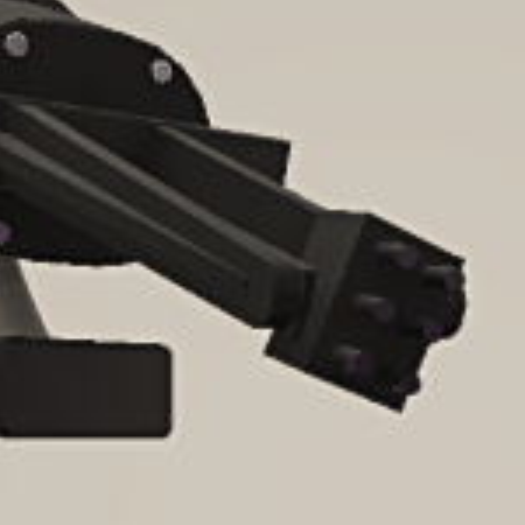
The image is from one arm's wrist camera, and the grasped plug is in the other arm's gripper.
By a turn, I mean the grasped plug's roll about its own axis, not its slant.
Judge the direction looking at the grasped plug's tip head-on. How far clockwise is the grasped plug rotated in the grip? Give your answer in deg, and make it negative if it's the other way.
+18
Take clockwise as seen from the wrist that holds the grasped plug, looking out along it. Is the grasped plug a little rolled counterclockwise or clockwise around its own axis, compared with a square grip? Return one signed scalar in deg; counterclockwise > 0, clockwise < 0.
+18
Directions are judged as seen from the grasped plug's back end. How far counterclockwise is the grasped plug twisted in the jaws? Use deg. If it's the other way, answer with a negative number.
+18
